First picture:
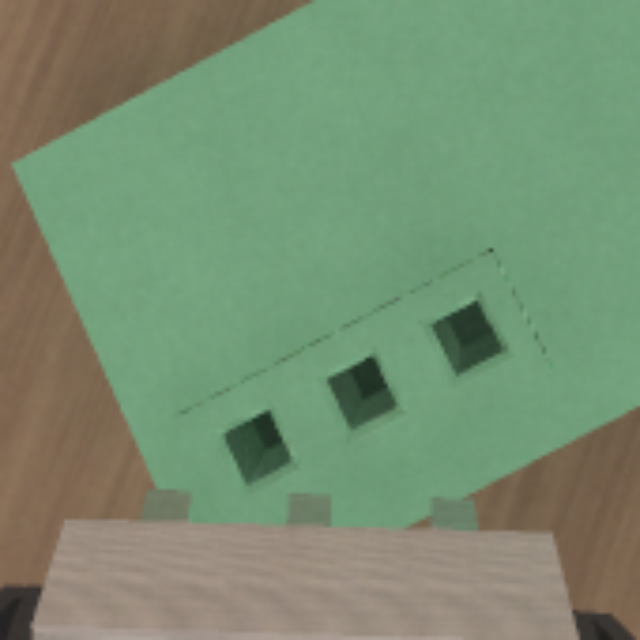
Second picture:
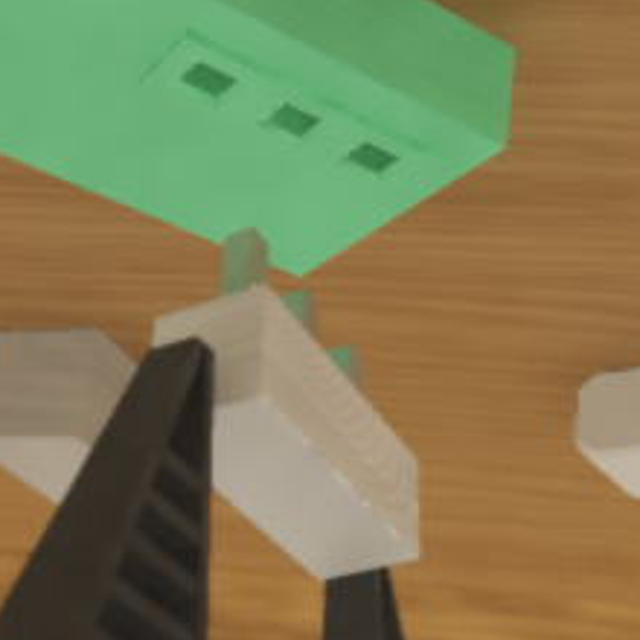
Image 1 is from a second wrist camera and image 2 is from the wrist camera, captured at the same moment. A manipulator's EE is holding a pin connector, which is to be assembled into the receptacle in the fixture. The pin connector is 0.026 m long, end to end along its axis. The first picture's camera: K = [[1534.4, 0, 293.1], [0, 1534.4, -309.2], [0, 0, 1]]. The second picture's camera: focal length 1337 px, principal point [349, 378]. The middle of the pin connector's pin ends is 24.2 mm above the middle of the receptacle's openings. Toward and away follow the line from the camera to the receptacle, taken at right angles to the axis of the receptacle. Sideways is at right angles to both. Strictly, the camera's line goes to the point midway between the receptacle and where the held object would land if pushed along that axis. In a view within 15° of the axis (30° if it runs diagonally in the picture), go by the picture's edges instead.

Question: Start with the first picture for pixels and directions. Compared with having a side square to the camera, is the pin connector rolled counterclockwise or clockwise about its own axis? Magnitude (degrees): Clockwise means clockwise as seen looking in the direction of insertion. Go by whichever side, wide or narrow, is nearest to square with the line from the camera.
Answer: Counterclockwise, 0.9°

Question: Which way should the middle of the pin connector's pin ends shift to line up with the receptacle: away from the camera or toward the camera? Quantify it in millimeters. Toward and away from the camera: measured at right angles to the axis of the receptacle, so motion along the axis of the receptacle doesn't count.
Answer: Toward, 4 mm

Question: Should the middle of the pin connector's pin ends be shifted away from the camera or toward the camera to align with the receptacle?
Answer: Toward

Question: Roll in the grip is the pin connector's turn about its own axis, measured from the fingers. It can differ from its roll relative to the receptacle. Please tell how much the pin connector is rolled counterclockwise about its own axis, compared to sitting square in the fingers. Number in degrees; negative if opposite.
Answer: 0.9

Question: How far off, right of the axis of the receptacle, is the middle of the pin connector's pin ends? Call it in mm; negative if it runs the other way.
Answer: 0

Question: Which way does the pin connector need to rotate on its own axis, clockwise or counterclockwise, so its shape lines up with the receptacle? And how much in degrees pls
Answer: Counterclockwise, 29.5°

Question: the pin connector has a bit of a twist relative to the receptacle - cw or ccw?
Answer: cw

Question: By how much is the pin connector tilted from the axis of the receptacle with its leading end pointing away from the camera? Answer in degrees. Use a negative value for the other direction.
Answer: -8.0

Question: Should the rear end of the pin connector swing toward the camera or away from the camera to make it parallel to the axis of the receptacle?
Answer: Toward
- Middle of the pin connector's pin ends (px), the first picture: [309, 515]
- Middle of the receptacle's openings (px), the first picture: [361, 394]
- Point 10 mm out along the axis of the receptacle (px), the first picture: [349, 422]
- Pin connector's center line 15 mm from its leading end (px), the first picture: [306, 625]
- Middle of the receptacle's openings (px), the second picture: [292, 124]
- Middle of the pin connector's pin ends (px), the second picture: [298, 301]
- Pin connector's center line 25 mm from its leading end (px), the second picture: [293, 486]
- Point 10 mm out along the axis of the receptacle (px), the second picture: [281, 193]
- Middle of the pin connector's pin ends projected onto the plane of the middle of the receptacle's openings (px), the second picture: [325, 127]
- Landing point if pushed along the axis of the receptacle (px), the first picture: [343, 433]

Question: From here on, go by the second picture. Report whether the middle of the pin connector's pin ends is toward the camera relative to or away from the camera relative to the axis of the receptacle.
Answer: Toward

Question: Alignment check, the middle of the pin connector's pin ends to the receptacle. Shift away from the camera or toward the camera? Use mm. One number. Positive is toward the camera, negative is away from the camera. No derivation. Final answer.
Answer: -1

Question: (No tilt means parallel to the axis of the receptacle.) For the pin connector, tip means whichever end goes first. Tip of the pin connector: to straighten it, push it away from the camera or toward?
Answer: Toward

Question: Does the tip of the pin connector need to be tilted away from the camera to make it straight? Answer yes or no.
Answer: no
